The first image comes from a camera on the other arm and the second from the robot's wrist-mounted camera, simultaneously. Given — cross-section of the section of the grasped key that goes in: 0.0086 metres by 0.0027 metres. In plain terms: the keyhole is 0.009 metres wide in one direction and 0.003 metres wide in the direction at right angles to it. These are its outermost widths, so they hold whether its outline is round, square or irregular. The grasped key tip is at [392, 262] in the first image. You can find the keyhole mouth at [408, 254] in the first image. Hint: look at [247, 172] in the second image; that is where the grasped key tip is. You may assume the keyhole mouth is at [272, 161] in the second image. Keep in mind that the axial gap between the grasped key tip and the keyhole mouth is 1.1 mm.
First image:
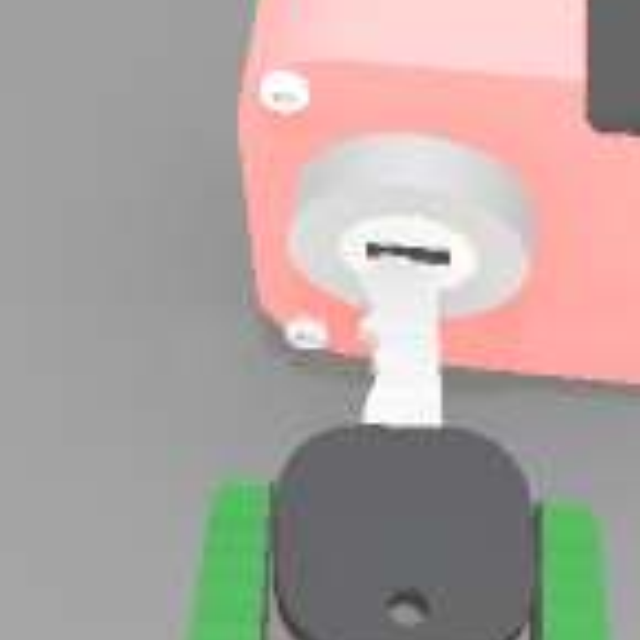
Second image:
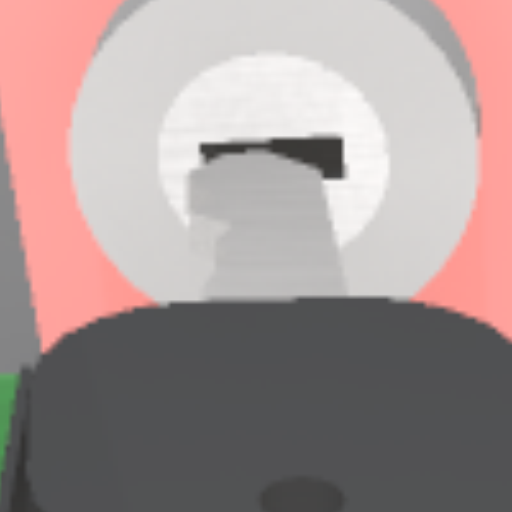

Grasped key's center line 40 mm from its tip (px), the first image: [405, 599]
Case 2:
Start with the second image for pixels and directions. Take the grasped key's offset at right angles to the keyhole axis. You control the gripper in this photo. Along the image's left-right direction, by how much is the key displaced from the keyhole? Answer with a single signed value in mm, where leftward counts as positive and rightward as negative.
+1.4 mm
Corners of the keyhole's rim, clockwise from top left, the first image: [366, 242], [449, 250], [450, 265], [366, 257]
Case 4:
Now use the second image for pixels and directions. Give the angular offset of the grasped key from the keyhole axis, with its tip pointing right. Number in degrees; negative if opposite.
-8
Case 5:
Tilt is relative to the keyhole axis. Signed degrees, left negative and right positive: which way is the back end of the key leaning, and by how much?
+8°
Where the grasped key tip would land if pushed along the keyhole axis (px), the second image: [248, 164]
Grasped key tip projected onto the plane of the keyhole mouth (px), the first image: [393, 253]
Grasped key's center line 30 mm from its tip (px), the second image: [283, 409]
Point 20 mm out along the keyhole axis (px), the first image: [384, 415]
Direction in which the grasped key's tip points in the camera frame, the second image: [-0.06, -0.45, 0.89]
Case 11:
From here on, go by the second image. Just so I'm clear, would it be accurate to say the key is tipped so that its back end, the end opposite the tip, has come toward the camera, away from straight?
Yes
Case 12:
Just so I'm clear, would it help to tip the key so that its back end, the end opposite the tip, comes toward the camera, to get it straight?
No
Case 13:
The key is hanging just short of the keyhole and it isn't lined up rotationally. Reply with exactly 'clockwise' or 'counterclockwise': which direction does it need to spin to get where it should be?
counterclockwise
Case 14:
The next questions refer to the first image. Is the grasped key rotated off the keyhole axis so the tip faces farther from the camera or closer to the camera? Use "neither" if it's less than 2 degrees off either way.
neither
